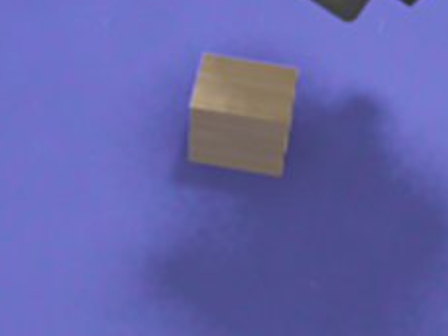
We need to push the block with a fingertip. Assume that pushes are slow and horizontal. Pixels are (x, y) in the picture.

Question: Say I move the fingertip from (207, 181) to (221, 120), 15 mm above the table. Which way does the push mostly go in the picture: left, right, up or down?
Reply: up

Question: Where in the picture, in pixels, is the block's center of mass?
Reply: (242, 114)

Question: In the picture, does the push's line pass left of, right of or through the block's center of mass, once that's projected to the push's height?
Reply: Left of it

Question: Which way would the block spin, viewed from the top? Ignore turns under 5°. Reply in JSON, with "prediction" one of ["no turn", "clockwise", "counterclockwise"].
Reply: {"prediction": "clockwise"}
